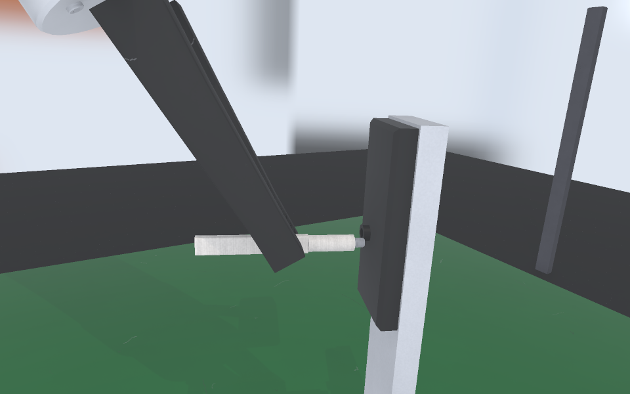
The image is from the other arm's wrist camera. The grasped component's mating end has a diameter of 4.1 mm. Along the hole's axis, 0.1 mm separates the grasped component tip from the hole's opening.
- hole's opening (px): (361, 233)
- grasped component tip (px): (363, 242)
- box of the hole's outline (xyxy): [360, 227, 363, 238]
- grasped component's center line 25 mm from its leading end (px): (306, 243)
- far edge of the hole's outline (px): (360, 233)
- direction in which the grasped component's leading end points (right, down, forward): [0.99, 0.00, 0.15]
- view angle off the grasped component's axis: 74.8 deg
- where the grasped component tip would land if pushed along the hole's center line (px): (364, 242)

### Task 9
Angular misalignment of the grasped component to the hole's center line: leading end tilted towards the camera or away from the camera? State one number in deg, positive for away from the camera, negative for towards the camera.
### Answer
0.0
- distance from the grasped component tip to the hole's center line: 5.7 mm
